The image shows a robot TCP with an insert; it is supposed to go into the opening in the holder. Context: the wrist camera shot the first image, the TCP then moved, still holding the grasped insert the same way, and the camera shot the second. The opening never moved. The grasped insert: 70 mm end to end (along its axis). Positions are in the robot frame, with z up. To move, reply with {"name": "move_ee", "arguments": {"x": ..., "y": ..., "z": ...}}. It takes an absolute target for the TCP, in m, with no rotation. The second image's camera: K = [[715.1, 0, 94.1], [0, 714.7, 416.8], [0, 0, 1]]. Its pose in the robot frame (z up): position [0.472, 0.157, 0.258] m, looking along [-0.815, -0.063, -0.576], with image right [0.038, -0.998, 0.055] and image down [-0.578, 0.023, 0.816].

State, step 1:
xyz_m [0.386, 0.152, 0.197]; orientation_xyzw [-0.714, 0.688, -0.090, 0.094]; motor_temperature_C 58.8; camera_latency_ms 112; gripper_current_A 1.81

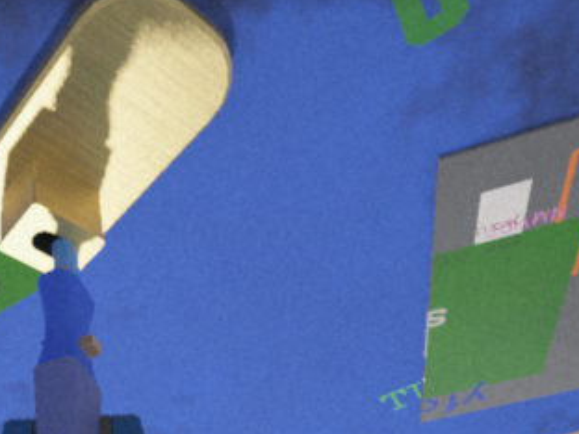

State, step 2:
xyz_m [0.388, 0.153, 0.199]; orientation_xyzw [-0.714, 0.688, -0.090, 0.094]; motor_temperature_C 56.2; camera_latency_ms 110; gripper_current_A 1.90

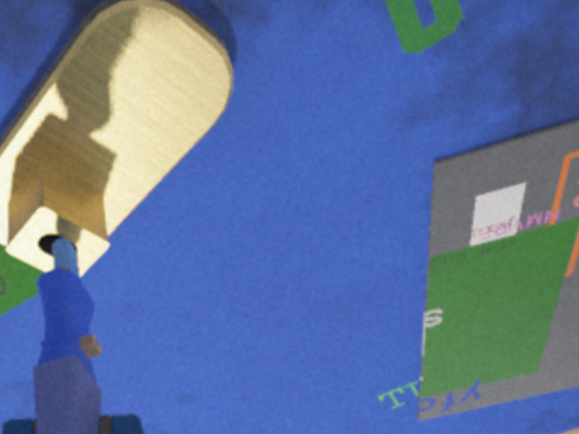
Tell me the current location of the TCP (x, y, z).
[0.388, 0.153, 0.199]

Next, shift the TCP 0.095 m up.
{"name": "move_ee", "arguments": {"x": 0.388, "y": 0.153, "z": 0.294}}

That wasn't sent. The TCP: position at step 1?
[0.386, 0.152, 0.197]
